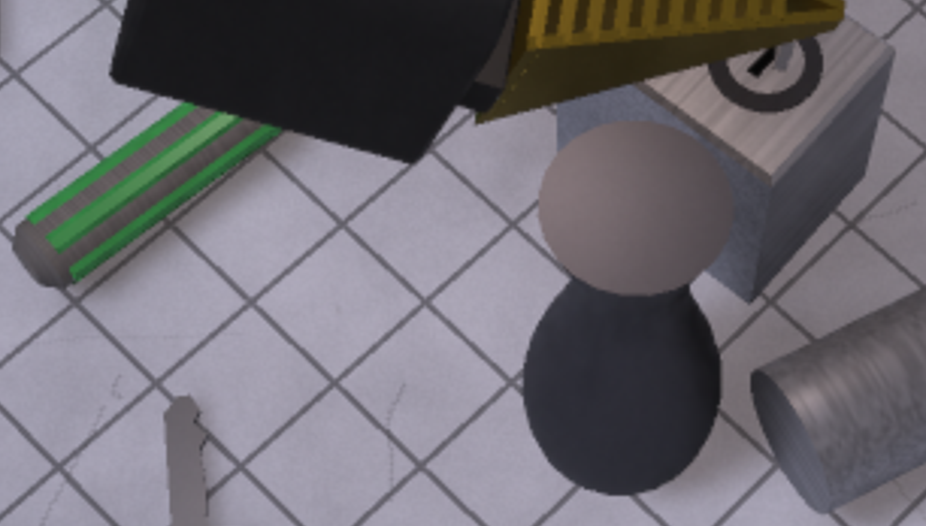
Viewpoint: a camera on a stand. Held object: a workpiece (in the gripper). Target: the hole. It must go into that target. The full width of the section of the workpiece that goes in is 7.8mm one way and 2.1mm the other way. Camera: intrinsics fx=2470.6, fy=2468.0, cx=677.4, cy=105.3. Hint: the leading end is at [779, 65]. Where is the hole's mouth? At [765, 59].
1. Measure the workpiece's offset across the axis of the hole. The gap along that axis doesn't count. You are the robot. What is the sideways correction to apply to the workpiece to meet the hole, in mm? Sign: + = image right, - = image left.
-2.6 mm
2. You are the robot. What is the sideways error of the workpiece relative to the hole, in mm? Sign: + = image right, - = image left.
+2.6 mm
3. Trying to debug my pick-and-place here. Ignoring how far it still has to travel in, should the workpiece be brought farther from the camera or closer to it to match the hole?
Farther
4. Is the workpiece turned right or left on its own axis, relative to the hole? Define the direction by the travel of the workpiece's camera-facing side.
Right
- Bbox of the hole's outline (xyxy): [746, 40, 785, 78]
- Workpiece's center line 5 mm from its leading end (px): [784, 49]
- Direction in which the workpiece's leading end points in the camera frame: [-0.12, 0.52, 0.85]
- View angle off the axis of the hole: 30.2°
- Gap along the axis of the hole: 1.3 mm
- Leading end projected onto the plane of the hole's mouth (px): [779, 68]
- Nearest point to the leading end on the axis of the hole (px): [766, 55]
